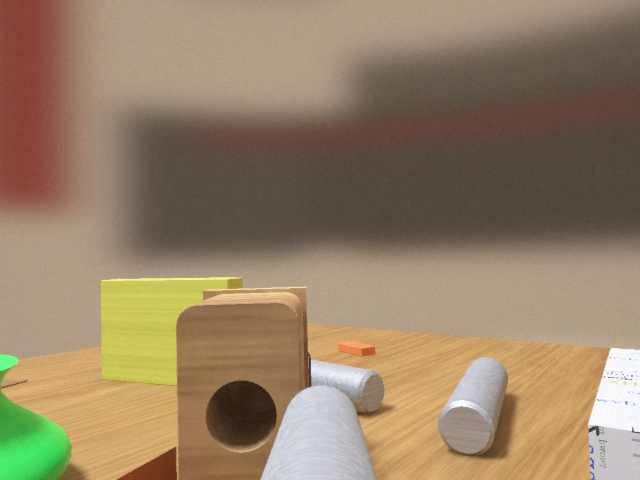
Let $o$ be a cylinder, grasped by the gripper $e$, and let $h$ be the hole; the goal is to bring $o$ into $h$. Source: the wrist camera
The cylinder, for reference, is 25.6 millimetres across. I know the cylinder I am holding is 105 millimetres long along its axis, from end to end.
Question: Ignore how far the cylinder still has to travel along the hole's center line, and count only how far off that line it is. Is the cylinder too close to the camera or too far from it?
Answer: Too close
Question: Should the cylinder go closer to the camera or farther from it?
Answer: Farther
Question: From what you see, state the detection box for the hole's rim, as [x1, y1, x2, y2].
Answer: [205, 380, 276, 452]
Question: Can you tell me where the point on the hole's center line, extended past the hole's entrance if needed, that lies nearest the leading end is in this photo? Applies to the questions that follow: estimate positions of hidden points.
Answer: (237, 424)
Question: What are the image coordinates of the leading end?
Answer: (321, 422)
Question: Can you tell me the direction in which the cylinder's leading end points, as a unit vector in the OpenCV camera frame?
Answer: [0.01, 0.14, 0.99]
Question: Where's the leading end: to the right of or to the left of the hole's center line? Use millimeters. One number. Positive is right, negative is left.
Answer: 28
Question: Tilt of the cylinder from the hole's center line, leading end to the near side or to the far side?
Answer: Far side
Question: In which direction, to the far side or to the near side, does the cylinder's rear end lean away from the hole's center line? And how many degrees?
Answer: Near side, 5.5 degrees
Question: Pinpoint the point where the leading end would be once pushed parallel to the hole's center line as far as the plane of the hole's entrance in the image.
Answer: (320, 414)
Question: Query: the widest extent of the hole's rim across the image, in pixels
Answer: 72 px
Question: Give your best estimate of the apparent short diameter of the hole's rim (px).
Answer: 70 px
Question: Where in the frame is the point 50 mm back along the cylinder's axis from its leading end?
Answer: (319, 472)
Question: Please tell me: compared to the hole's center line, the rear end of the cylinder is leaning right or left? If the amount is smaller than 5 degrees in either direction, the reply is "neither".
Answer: neither
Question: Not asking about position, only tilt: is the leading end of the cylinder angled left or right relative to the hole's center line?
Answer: Right
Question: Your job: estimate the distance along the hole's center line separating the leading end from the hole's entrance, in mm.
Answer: 9 mm
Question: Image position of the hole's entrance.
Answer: (241, 416)
